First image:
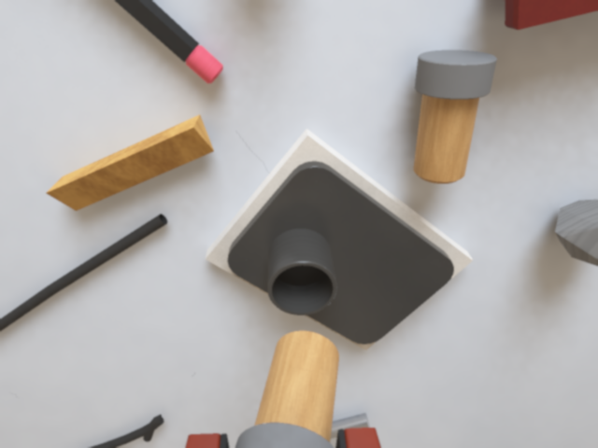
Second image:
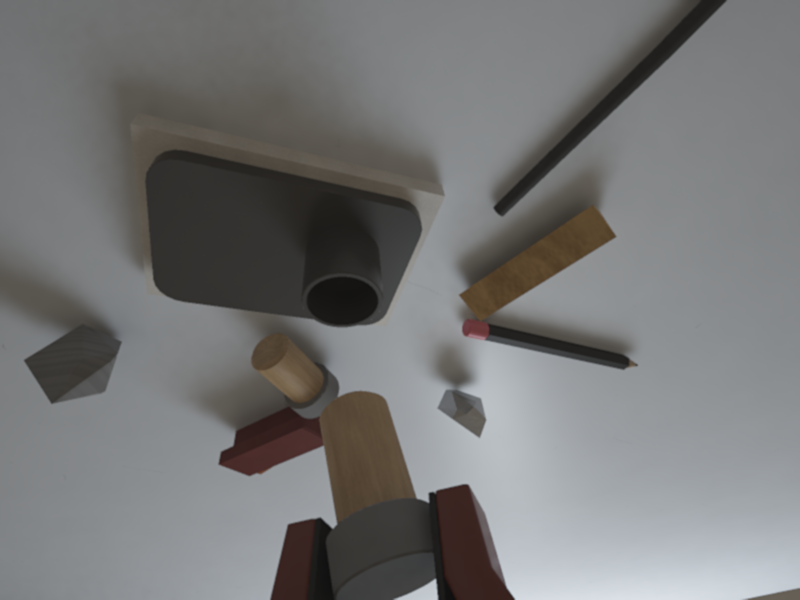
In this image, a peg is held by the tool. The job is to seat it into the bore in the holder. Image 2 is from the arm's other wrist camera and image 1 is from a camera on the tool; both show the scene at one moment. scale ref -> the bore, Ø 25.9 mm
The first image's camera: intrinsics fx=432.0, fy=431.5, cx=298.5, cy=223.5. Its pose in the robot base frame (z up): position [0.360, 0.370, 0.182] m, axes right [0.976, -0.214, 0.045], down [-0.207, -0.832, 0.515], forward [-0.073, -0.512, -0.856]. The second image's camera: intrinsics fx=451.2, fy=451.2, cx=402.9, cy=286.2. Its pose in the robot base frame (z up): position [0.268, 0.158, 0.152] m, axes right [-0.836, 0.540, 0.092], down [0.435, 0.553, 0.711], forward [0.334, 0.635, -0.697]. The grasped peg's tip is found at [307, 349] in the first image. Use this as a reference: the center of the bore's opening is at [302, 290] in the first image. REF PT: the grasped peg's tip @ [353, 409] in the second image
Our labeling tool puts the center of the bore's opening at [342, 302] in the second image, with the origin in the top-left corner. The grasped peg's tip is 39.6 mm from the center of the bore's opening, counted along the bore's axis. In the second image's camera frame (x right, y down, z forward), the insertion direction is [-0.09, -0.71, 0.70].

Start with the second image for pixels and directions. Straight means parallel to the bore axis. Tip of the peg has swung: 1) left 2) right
1
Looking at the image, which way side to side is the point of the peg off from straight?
Left
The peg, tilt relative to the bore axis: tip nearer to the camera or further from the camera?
further
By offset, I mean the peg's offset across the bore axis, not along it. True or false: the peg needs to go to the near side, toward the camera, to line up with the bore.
True
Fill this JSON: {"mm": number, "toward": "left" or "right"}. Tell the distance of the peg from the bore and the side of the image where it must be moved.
{"mm": 3.2, "toward": "left"}
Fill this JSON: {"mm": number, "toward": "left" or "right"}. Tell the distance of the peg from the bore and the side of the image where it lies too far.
{"mm": 3.2, "toward": "right"}
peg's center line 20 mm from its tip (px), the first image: [298, 401]
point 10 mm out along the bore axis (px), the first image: [303, 306]
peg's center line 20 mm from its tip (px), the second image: [367, 467]
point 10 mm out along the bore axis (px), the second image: [342, 323]
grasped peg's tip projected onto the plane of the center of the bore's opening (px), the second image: [351, 313]
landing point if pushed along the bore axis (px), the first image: [301, 276]
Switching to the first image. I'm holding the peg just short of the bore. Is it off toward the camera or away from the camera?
It's off toward the camera.
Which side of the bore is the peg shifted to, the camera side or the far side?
The camera side, 7.0 mm.
